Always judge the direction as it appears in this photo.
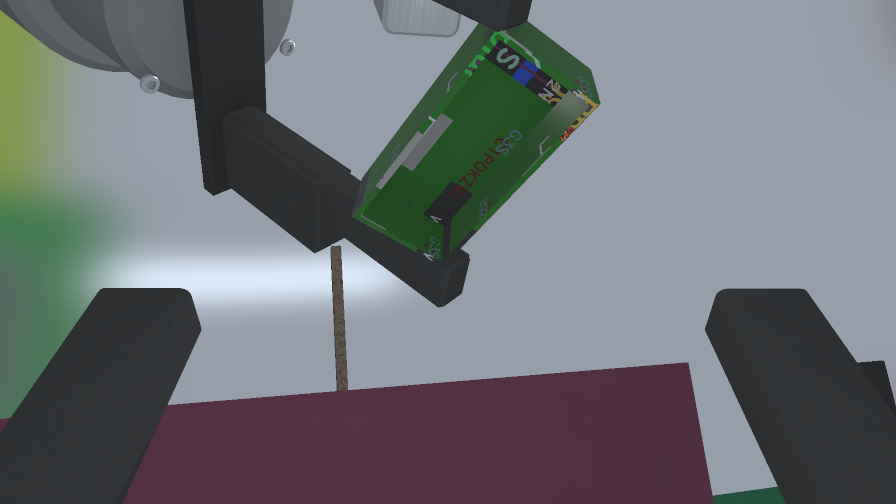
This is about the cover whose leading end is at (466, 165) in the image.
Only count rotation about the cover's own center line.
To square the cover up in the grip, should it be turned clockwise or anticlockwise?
Anticlockwise
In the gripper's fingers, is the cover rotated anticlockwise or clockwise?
Clockwise
